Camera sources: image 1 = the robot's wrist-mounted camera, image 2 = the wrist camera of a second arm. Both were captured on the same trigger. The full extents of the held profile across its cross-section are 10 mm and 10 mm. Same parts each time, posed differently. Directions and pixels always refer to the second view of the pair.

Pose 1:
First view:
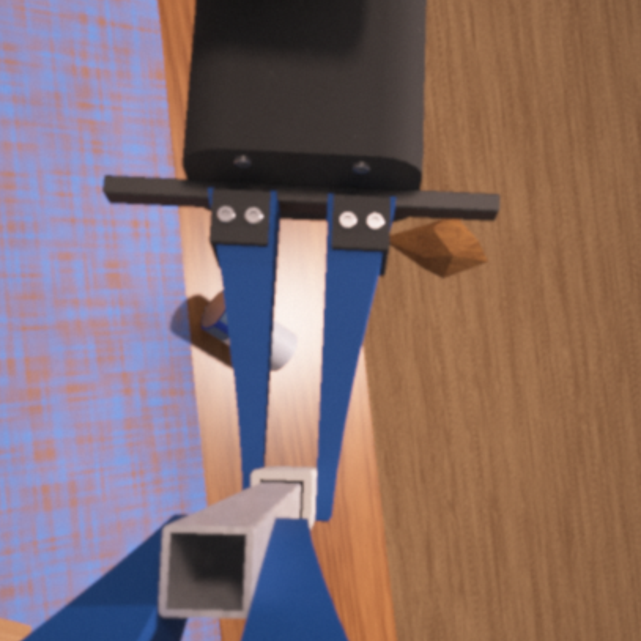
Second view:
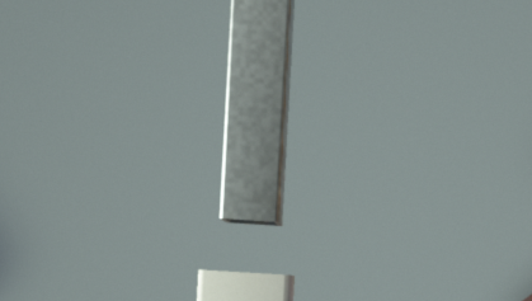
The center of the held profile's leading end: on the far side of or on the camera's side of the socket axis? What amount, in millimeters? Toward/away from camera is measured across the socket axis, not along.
0.0 mm
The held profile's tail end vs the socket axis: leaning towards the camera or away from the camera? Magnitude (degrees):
0 deg
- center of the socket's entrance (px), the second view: (249,273)
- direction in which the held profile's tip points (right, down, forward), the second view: [-0.06, 1.00, 0.02]

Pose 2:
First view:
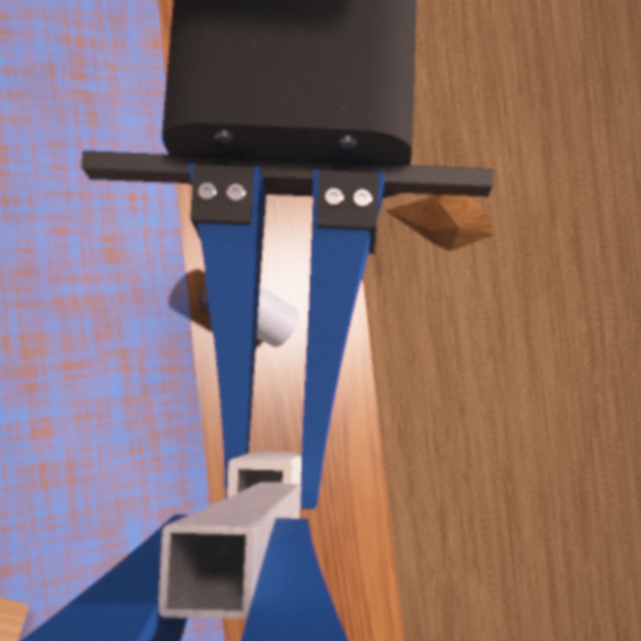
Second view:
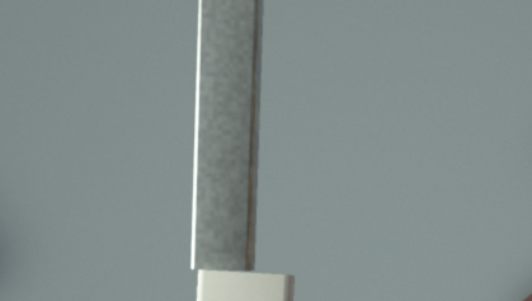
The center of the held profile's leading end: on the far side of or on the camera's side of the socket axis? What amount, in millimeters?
3.2 mm to the far side
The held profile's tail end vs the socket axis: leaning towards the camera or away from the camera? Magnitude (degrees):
2 deg towards
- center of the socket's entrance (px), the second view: (249,273)
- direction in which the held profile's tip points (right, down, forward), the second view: [-0.04, 1.00, 0.06]

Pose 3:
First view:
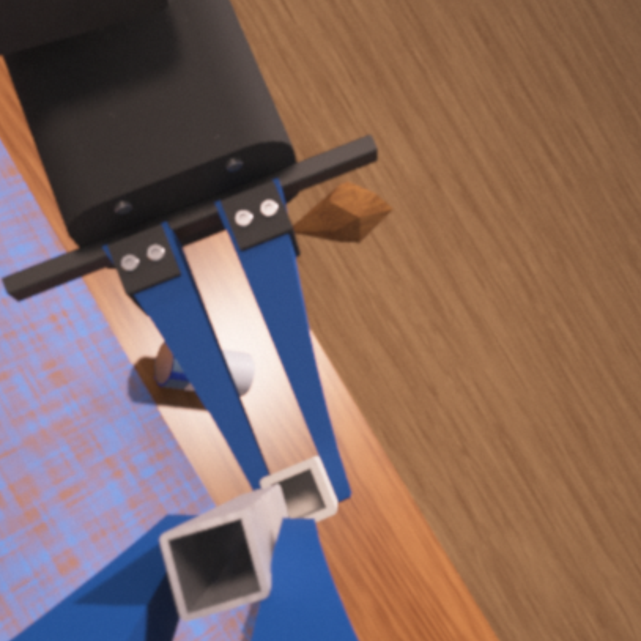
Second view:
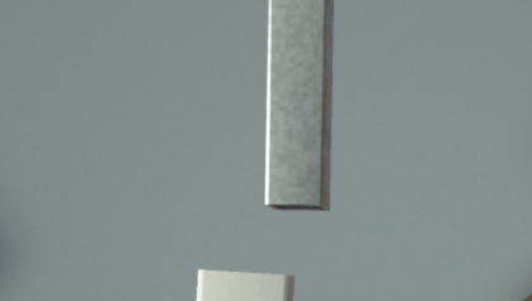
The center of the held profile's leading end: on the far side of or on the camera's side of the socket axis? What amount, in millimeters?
1.1 mm to the camera's side
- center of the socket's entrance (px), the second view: (249,273)
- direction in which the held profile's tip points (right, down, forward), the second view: [-0.02, 1.00, 0.03]
